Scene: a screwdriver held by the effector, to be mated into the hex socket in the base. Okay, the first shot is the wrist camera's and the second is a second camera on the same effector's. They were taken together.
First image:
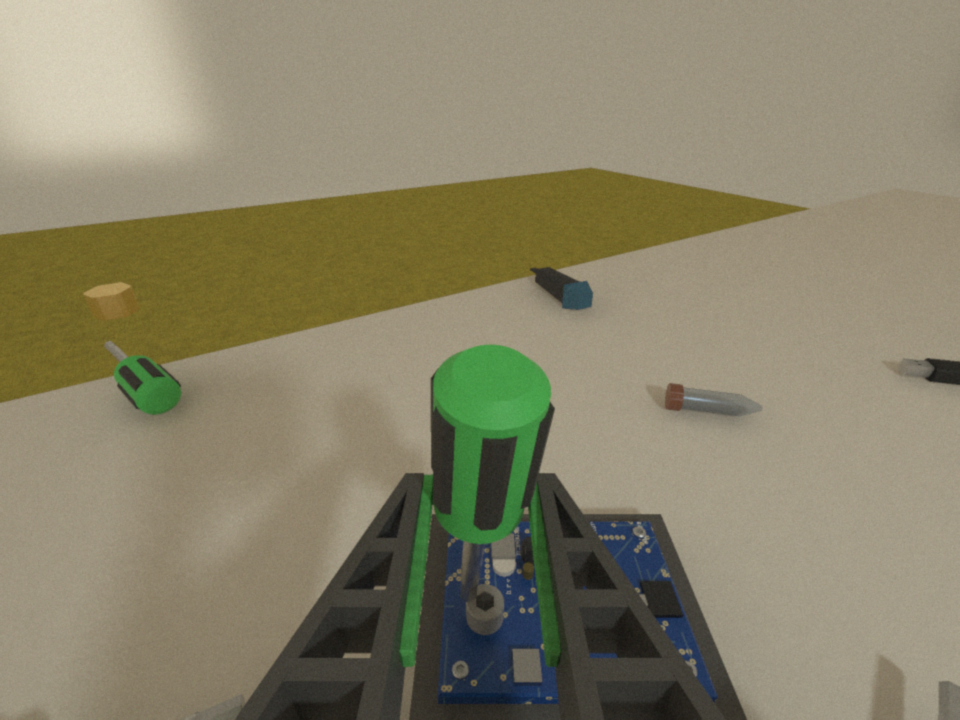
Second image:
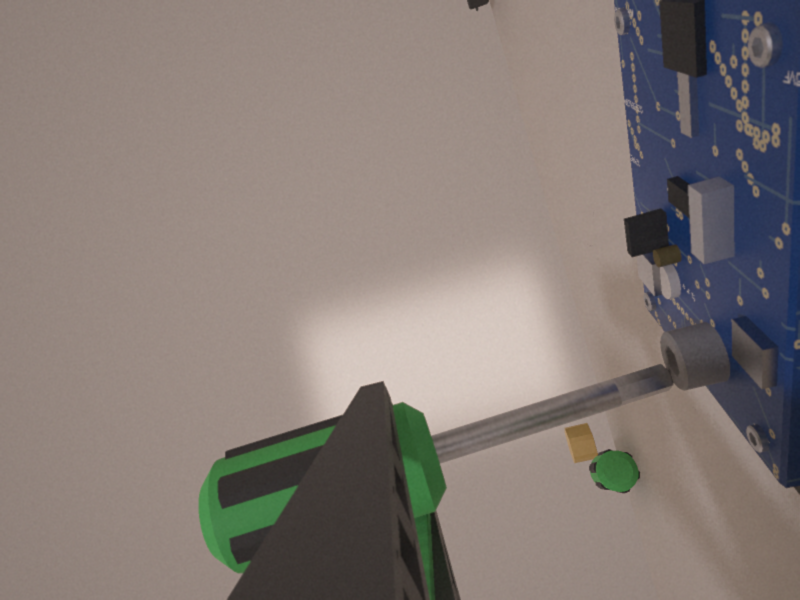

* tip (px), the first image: [468, 593]
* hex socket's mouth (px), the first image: [485, 600]
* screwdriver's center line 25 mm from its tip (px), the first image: [473, 550]
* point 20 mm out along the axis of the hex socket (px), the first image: [485, 553]
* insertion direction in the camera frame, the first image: [0.00, 0.87, 0.50]
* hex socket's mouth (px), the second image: [671, 361]
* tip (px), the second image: [666, 376]
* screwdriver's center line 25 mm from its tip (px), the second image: [535, 417]
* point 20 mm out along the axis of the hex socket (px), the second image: [557, 388]
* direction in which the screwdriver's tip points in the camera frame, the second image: [0.96, -0.29, 0.04]
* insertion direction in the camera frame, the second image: [0.95, -0.26, -0.15]
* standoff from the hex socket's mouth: 0.0005 m
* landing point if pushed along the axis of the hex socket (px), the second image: [669, 375]
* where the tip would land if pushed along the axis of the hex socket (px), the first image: [468, 595]
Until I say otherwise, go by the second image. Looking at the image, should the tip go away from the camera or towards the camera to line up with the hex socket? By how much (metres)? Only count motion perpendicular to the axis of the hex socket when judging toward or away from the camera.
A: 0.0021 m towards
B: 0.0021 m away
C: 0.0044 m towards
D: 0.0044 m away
C
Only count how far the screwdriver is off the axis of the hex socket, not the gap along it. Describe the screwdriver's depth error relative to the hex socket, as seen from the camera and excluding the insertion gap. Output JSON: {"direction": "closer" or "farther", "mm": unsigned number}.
{"direction": "farther", "mm": 4.4}
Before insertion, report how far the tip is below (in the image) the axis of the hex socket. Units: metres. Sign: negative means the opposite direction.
0.0023
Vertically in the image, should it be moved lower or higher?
Higher
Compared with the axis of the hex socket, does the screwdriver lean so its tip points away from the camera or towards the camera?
away
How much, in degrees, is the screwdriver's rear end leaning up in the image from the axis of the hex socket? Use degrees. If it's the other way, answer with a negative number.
-4
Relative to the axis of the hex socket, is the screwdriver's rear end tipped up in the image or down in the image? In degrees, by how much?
4° down
